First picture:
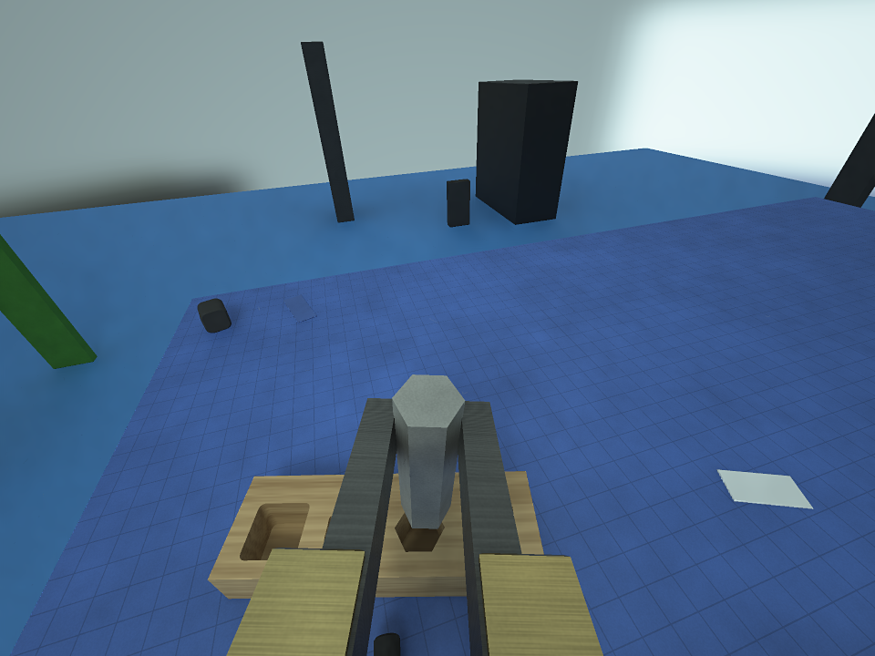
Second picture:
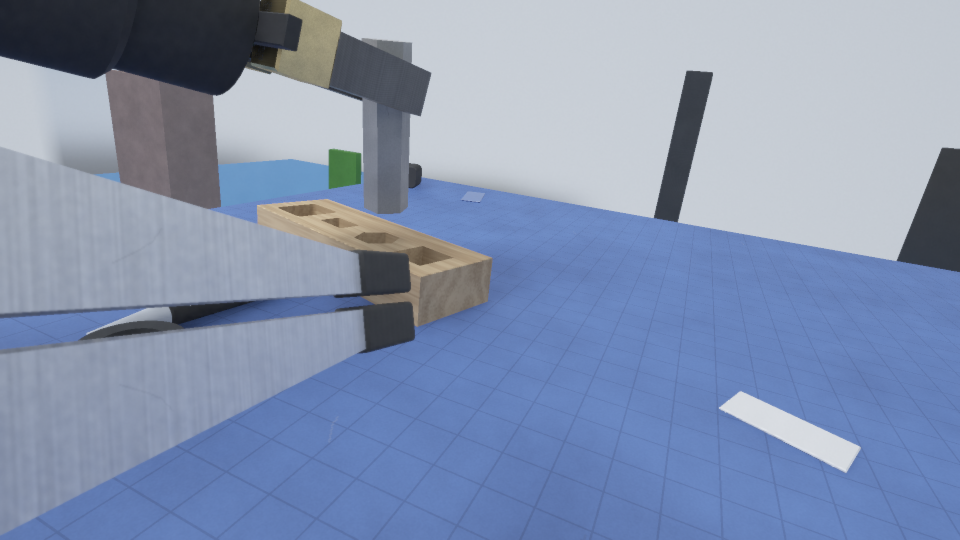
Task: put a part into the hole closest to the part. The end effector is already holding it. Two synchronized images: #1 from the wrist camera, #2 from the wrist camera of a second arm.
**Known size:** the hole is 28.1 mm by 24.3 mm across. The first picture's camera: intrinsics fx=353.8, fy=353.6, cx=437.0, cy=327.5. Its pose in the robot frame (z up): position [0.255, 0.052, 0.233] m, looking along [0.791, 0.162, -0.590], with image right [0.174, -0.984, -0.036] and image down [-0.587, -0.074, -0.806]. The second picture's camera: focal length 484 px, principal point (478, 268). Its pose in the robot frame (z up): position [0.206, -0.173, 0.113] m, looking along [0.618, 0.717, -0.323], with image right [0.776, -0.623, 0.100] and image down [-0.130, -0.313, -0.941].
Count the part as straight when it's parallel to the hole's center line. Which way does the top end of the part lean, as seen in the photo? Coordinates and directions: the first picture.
Right
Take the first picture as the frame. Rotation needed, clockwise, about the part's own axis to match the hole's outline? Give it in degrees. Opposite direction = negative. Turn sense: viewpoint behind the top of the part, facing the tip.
-1
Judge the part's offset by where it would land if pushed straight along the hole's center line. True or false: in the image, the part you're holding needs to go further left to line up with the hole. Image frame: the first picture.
True
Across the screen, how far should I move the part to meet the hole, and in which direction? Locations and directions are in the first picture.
4.9 mm to the left
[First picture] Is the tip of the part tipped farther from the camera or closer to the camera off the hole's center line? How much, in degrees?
farther, 6°
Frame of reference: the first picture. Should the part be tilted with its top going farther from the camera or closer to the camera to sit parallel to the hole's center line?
farther
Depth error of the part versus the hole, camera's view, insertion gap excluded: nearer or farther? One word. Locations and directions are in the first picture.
farther
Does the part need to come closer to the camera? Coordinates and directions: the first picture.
Yes.
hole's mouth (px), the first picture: (419, 527)
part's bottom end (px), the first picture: (425, 505)
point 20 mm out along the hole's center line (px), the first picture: (417, 509)
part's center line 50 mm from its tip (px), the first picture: (427, 457)
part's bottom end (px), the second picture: (386, 207)
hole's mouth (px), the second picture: (377, 237)
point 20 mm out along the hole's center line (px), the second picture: (378, 205)
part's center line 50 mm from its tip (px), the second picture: (386, 121)
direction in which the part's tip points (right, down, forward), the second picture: [-0.09, 0.90, 0.43]
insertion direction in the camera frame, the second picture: [-0.10, 0.94, 0.32]
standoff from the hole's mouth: 19.8 mm
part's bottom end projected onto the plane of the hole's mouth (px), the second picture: (384, 239)
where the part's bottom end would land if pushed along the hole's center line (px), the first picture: (427, 523)
